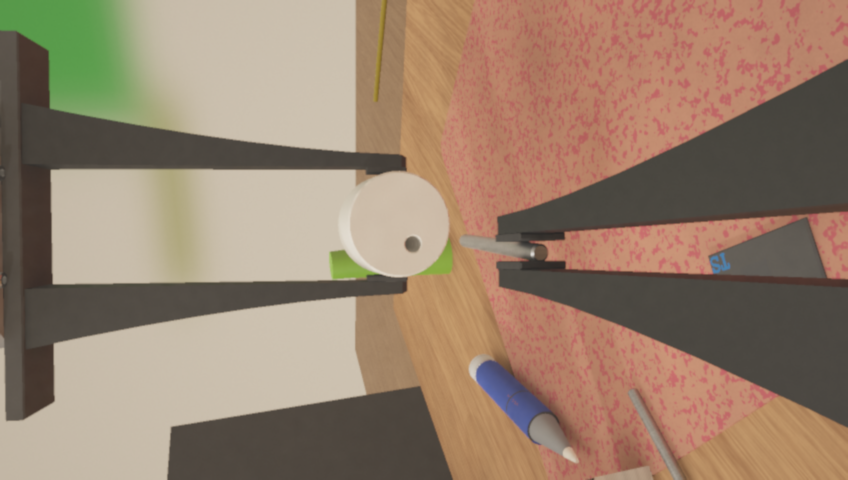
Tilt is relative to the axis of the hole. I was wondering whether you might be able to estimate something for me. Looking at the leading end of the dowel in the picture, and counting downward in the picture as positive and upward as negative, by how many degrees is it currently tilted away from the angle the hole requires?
-2°

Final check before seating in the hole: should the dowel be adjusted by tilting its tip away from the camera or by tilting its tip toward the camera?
It should be adjusted by tilting its tip 6° toward the camera.

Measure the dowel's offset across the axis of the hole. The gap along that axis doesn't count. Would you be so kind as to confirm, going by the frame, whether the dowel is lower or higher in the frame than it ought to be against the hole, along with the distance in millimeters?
Higher, 2.1 mm

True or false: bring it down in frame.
True

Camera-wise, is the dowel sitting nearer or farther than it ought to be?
farther
